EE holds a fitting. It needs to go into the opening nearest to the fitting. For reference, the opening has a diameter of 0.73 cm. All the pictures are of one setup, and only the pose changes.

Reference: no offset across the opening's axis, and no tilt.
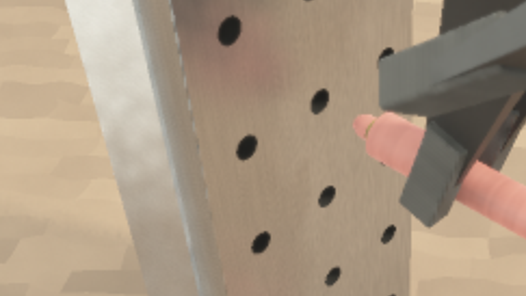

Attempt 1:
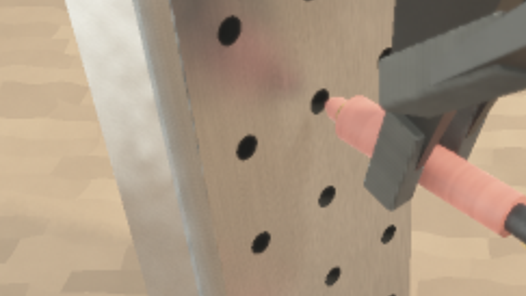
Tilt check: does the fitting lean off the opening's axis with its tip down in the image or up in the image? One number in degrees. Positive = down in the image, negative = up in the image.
-2
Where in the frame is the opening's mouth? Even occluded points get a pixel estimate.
[319, 101]
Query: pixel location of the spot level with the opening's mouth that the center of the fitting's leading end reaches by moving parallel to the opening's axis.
[314, 95]
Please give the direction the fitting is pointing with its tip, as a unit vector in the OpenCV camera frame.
[-0.69, -0.52, 0.50]

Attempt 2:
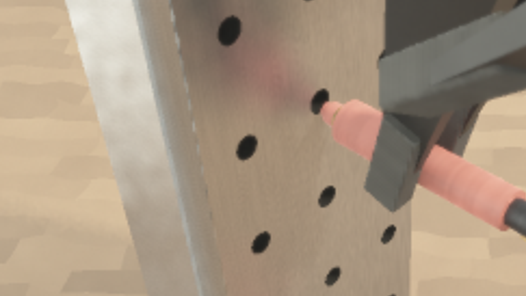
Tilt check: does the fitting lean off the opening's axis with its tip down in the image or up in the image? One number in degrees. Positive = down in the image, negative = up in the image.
0
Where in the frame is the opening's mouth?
[319, 101]
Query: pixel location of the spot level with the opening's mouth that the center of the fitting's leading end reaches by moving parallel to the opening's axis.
[321, 107]
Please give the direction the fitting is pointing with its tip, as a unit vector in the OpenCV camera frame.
[-0.73, -0.49, 0.48]

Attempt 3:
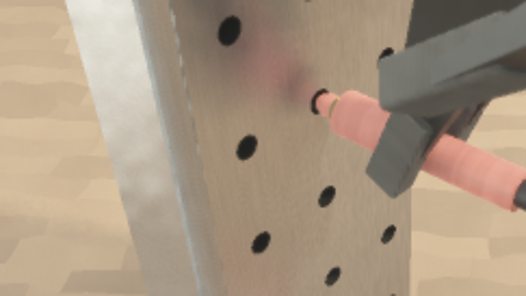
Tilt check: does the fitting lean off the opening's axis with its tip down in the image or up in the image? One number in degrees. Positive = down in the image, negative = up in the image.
3
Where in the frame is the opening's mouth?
[319, 101]
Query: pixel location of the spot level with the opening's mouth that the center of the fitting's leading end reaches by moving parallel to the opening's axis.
[319, 101]
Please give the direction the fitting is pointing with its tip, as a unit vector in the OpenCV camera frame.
[-0.79, -0.44, 0.42]

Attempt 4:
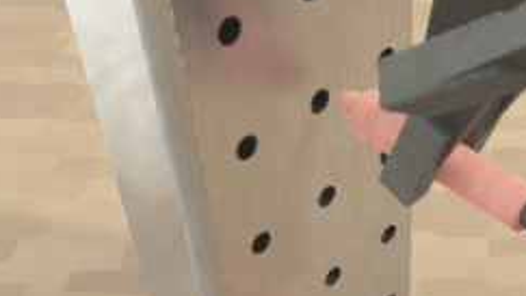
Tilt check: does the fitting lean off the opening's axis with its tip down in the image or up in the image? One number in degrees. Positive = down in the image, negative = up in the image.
-3
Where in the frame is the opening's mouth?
[319, 101]
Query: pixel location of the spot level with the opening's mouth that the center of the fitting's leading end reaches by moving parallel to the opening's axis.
[320, 86]
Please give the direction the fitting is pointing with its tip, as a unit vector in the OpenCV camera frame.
[-0.69, -0.53, 0.50]

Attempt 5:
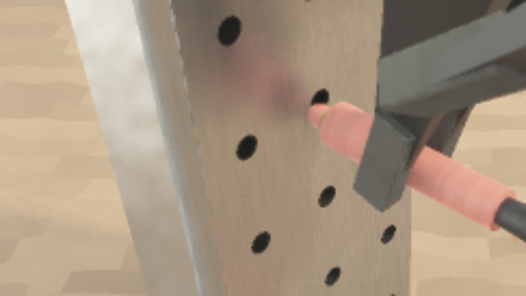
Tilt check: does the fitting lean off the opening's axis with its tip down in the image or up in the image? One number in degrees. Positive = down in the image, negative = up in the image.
1
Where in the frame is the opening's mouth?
[319, 101]
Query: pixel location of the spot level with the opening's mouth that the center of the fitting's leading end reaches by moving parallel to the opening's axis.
[312, 111]
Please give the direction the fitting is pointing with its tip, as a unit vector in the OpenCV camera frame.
[-0.75, -0.47, 0.46]

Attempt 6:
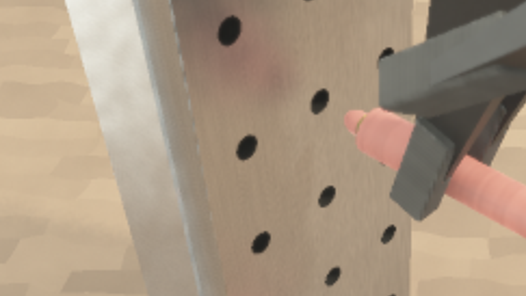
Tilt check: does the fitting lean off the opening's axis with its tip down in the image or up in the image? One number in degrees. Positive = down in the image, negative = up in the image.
0
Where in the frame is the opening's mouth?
[319, 101]
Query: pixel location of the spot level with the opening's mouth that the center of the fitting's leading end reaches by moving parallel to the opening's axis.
[319, 102]
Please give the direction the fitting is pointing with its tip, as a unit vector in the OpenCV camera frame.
[-0.73, -0.49, 0.47]

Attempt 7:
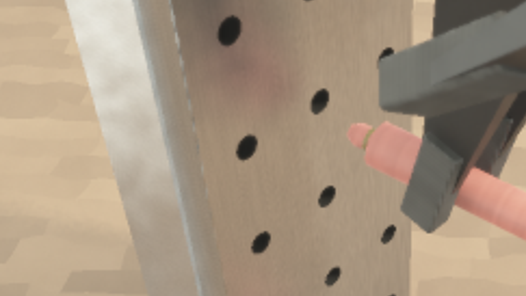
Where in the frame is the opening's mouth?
[319, 101]
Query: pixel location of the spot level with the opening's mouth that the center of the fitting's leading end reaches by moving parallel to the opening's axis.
[320, 113]
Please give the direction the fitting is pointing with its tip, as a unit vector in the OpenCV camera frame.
[-0.83, -0.47, 0.30]
